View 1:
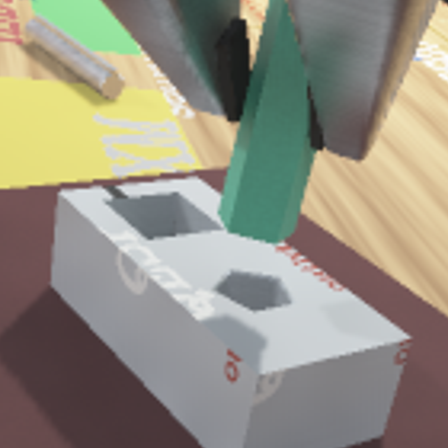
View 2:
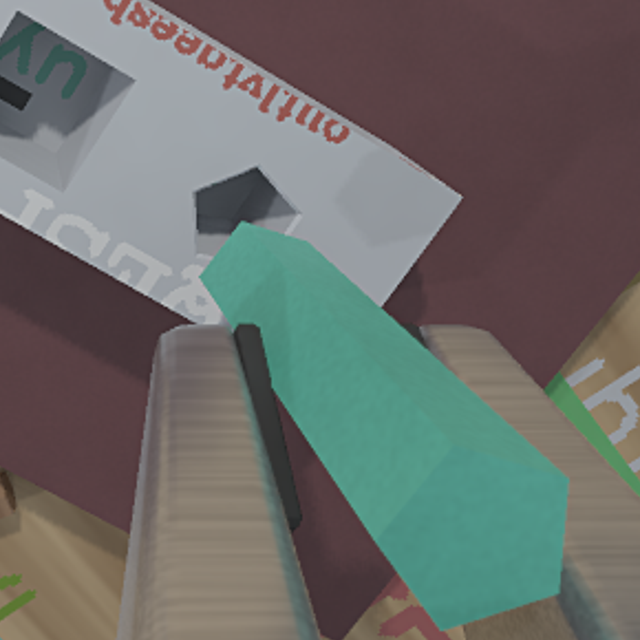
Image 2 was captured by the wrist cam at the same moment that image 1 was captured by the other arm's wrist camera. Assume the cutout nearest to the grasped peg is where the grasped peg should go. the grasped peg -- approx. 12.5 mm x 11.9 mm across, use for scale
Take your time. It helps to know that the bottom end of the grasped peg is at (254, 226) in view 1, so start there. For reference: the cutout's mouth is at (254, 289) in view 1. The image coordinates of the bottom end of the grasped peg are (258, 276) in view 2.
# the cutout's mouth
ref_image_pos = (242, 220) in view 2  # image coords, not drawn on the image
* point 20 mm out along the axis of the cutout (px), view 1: (277, 176)
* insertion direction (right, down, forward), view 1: [-0.17, 0.84, 0.52]
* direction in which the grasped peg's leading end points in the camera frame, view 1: [-0.23, 0.85, 0.46]
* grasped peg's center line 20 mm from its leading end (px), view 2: (335, 367)
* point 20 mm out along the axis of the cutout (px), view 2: (299, 301)
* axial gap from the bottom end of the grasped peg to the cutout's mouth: 1.14 cm
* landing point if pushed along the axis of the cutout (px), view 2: (230, 232)
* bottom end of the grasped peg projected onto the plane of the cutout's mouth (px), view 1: (242, 290)
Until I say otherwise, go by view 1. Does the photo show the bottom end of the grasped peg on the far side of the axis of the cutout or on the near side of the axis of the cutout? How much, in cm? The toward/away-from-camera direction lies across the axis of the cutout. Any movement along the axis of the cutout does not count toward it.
0.10 cm to the near side
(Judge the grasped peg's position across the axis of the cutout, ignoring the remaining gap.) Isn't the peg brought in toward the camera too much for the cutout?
Yes
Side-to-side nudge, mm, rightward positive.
1.8 mm
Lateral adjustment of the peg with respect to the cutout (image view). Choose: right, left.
Right
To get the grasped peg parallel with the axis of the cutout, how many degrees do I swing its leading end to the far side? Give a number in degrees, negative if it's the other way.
+4
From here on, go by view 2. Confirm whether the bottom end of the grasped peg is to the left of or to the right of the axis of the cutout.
left
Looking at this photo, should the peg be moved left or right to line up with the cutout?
It should be moved right.
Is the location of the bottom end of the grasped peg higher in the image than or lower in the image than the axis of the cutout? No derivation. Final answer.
lower
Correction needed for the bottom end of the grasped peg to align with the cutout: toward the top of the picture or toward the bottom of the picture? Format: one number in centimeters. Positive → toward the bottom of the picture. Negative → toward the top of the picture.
-0.16
